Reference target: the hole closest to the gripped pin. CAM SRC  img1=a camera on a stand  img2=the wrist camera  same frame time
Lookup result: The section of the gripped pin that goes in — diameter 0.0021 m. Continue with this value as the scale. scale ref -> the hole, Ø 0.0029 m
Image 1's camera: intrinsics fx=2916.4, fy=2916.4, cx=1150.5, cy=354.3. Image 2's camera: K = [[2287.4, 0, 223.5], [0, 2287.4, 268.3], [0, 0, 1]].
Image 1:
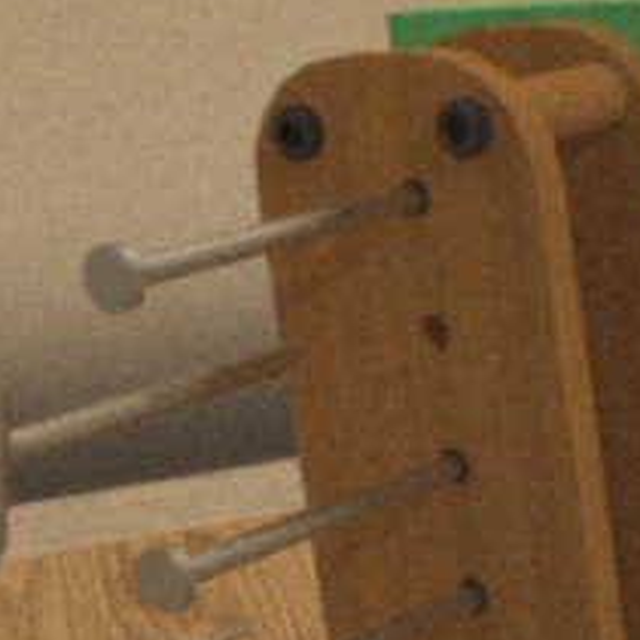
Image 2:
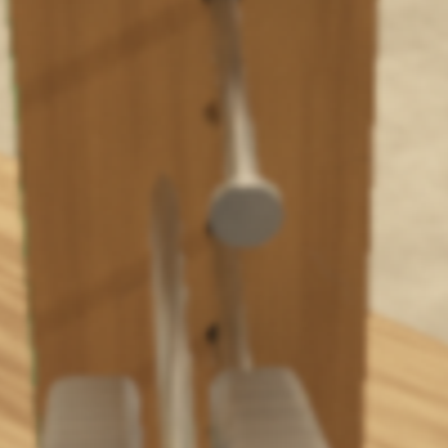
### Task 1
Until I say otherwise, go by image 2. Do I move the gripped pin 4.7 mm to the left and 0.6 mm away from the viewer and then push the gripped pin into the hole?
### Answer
No. That move goes the wrong way. Shift the gripped pin 4.7 mm to the right and 0.6 mm away from the viewer. Then guide it straight in.
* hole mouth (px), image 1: (434, 333)
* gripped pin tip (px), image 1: (304, 353)
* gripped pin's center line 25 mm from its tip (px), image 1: (33, 440)
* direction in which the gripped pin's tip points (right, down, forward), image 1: [0.45, -0.23, 0.86]
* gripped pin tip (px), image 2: (162, 172)
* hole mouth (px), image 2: (222, 114)
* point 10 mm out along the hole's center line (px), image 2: (230, 186)
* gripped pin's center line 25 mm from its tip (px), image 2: (174, 384)
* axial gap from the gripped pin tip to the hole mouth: 8.5 mm
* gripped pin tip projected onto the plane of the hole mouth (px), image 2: (158, 112)
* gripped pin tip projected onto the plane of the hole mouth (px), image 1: (384, 327)

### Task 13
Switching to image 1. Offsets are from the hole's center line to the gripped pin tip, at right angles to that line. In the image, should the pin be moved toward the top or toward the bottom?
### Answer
Bottom
